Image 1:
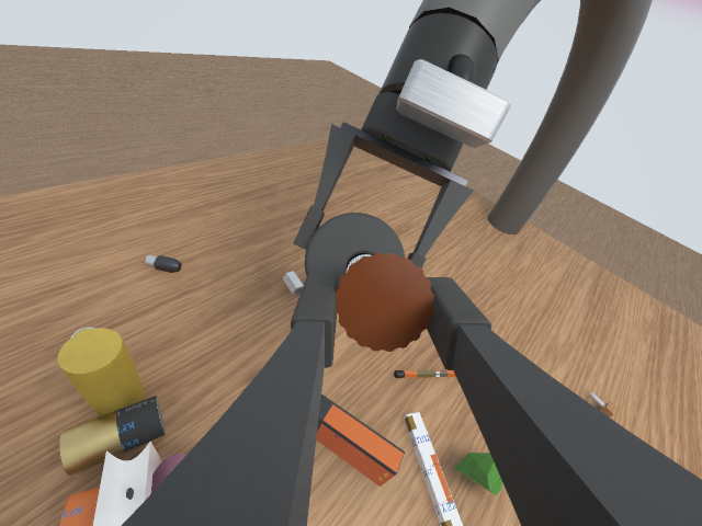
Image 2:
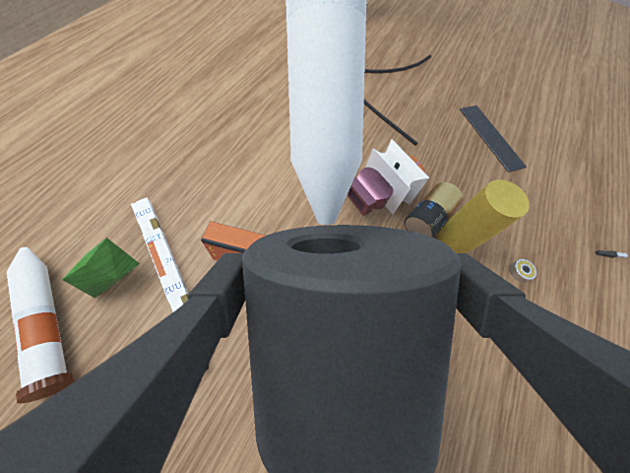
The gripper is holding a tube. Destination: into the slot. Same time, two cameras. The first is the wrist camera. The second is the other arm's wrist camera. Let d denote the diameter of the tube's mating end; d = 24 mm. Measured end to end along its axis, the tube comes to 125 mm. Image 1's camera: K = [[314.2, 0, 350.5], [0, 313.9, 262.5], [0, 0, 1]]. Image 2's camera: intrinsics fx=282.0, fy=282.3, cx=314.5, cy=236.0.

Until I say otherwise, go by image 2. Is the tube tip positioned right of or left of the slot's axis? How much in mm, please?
0 mm
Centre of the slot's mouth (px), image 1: (363, 270)
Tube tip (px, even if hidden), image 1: (363, 270)
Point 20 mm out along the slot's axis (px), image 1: (364, 272)
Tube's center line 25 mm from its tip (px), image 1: (365, 274)
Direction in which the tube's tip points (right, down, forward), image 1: [-0.01, -0.05, 1.00]
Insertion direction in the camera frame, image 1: [-0.01, -0.05, 1.00]
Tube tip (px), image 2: (326, 222)
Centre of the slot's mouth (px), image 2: (326, 242)
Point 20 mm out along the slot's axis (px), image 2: (325, 186)
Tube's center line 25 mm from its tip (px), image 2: (326, 149)
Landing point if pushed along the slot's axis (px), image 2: (326, 242)
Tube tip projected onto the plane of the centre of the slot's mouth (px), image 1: (363, 270)
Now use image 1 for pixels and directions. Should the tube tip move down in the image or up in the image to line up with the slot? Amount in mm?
0 mm
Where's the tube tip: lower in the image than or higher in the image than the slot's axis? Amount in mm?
0 mm
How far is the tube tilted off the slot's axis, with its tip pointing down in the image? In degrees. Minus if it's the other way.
0
